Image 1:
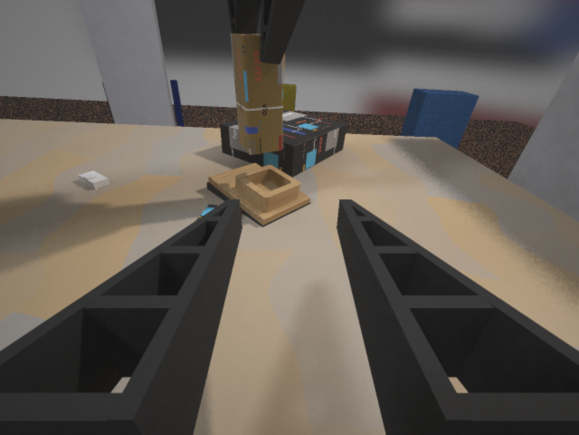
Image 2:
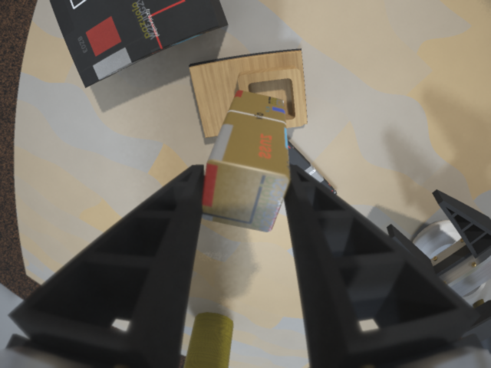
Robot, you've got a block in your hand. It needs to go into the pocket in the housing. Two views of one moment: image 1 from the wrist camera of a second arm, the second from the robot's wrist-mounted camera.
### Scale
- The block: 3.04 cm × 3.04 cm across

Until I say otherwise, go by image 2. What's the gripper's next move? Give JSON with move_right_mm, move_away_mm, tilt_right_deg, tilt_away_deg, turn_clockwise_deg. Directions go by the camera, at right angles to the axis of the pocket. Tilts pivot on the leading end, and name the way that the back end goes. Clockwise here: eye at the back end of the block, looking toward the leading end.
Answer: {"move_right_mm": 13.0, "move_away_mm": 0.5, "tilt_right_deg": 6, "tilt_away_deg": -2, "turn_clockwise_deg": -20}
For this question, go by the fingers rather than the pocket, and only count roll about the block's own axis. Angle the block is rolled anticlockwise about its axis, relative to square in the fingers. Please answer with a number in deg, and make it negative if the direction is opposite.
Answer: -10.6
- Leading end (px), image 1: (260, 146)
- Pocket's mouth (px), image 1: (268, 179)
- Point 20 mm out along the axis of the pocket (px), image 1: (270, 159)
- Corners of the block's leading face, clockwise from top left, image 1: (239, 143), (270, 139), (282, 150), (250, 155)
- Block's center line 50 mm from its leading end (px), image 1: (258, 84)
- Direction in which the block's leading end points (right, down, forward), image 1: [-0.02, 0.82, 0.57]
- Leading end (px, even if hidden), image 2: (255, 116)
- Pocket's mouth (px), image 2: (272, 101)
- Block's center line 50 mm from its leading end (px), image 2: (249, 156)
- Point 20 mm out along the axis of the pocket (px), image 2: (275, 109)
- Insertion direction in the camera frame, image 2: [0.01, -0.55, 0.84]
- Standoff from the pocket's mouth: 27.0 mm
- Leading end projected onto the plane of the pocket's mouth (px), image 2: (254, 104)
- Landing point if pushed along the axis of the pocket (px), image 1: (259, 173)
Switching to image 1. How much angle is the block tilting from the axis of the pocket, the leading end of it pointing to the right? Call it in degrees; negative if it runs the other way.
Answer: 5.8
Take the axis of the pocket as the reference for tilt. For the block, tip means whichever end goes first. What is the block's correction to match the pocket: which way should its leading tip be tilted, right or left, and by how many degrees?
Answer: Left, 5.8 degrees
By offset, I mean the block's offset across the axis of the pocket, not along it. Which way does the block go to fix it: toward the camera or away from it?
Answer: Toward the camera, 9.4 mm.
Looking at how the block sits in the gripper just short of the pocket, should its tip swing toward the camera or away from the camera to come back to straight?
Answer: Its tip should swing 2.6° away from the camera.
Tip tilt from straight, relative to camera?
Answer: 2.6° toward the camera.
